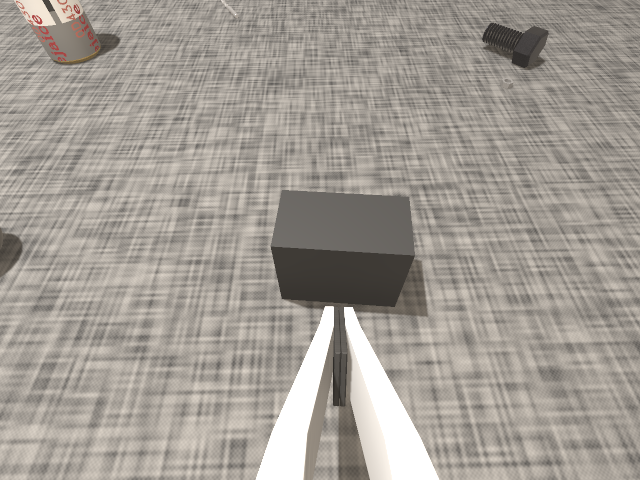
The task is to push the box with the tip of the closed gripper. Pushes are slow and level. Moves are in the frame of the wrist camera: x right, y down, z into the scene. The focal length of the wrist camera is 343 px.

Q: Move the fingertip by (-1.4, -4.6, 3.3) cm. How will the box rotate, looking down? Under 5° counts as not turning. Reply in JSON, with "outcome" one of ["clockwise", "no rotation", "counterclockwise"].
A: {"outcome": "clockwise"}

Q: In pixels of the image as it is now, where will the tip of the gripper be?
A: (309, 233)
